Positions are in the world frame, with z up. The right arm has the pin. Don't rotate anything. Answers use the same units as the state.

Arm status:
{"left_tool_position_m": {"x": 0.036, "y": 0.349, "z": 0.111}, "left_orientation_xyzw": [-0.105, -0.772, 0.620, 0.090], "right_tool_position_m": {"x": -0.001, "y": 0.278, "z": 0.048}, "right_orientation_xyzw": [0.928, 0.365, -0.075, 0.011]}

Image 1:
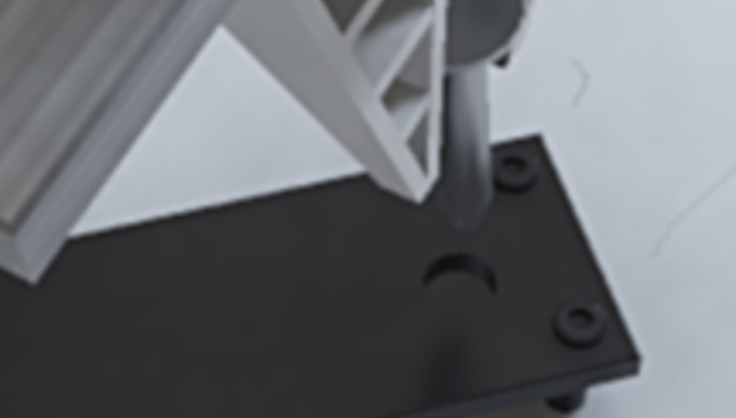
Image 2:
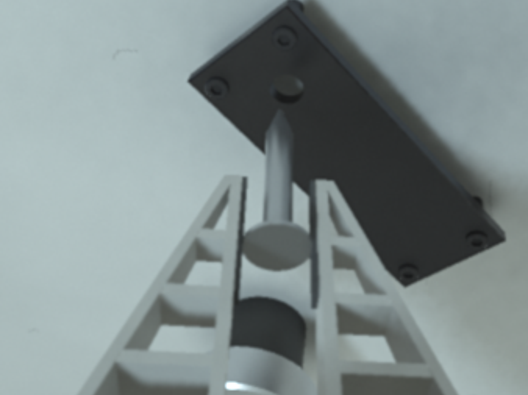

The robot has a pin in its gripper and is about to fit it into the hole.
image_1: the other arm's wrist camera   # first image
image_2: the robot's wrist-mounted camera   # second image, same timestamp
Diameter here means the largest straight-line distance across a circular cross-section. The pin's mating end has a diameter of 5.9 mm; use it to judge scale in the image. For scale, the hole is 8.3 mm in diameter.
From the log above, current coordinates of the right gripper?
{"x": -0.001, "y": 0.278, "z": 0.048}
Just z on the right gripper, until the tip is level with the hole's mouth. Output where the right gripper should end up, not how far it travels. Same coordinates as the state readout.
{"x": -0.001, "y": 0.278, "z": 0.039}
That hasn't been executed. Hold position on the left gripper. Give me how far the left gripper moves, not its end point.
{"x": 0.000, "y": 0.000, "z": 0.000}
